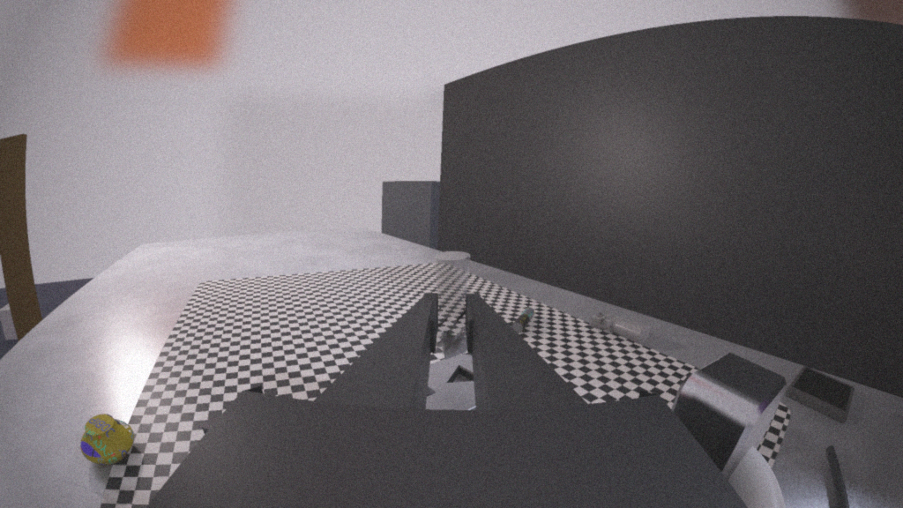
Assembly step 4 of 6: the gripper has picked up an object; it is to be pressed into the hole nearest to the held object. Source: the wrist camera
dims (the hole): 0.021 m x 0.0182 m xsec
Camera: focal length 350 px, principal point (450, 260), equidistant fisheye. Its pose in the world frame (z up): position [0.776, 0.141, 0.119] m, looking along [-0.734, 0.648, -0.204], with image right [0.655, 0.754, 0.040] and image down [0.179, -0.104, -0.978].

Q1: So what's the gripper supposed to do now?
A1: Swing the object's top 2 degrees away from the camera, pivoting on its bottom. Turn it 26 degrees clockwise, as seen from its top. Shift the object 0.79 cm right and 0.38 cm away from the camera. Then guide it straight in.
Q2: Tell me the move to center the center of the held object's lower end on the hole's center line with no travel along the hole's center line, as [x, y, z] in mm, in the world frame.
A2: [2.7, 8.4, 0.0]
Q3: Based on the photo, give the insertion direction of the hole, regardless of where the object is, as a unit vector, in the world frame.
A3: [0.00, 0.00, -1.00]
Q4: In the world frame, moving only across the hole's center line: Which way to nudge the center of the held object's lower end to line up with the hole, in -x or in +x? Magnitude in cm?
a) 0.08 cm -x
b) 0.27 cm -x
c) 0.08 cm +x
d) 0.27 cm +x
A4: d
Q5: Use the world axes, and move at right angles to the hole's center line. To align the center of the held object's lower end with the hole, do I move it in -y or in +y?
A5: +y
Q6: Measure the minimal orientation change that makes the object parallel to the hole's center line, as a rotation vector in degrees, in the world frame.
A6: [-3, 0, 0]
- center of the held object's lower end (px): (451, 353)
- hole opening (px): (463, 375)
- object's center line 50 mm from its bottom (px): (452, 267)
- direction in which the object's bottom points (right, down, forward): [-0.01, 0.97, 0.24]
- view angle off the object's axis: 61 degrees
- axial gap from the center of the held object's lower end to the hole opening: 1.67 cm
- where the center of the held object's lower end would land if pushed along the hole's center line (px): (450, 378)
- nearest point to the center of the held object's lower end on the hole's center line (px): (465, 350)
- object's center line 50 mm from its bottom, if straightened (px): (455, 266)
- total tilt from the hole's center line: 3 degrees
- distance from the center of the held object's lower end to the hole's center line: 0.88 cm
